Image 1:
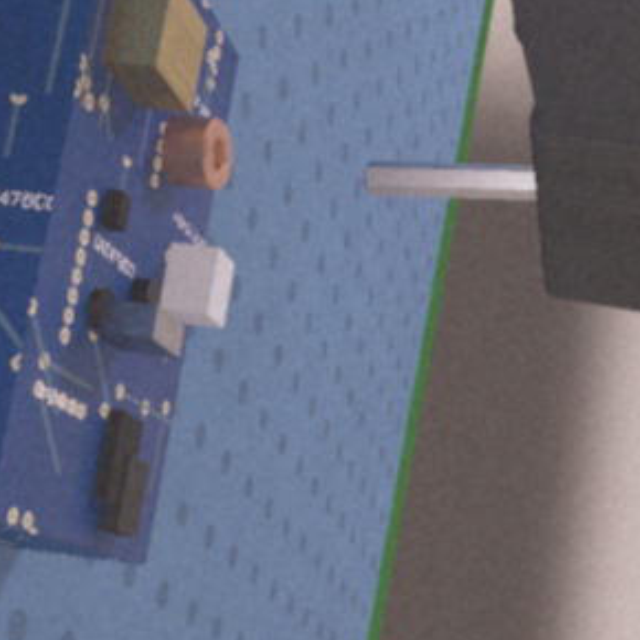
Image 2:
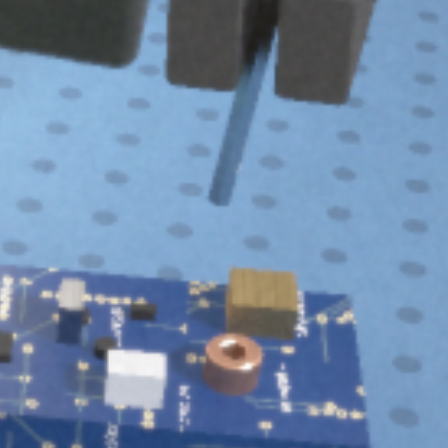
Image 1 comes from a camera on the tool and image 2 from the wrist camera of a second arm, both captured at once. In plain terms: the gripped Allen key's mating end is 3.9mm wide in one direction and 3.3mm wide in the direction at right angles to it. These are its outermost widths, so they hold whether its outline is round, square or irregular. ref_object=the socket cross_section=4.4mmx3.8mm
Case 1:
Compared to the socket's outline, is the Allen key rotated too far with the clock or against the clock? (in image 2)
with

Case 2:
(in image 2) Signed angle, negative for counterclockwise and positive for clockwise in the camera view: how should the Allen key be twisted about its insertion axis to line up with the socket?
-12°

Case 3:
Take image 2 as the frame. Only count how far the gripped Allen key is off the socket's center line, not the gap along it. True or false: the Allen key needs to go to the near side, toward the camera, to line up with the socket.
True

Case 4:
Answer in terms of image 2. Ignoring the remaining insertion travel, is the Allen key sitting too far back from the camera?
Yes.

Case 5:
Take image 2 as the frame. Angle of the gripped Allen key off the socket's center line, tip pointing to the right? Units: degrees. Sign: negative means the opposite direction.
-5

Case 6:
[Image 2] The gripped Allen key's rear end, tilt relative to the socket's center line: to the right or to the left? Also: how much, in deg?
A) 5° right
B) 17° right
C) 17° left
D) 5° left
A

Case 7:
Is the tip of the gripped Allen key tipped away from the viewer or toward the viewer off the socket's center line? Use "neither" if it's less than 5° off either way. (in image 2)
neither

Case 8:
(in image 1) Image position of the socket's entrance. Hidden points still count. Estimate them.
(220, 154)

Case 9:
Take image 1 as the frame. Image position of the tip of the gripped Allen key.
(367, 178)

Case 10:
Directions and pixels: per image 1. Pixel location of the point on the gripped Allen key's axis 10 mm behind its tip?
(453, 180)

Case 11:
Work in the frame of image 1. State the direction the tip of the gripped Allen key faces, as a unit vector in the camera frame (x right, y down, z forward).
[-1.00, -0.04, 0.03]

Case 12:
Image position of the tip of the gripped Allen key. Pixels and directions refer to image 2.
(219, 200)

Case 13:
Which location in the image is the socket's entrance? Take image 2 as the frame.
(234, 349)

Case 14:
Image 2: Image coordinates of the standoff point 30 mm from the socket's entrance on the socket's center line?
(261, 188)

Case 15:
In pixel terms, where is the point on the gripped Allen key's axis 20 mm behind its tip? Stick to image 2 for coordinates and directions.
(248, 89)

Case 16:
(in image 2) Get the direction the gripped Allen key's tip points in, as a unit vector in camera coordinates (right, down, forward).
[-0.13, 0.77, 0.62]

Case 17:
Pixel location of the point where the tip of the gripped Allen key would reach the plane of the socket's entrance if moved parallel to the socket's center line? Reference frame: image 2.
(201, 312)

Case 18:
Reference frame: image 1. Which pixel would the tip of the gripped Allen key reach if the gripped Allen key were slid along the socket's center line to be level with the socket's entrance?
(186, 160)
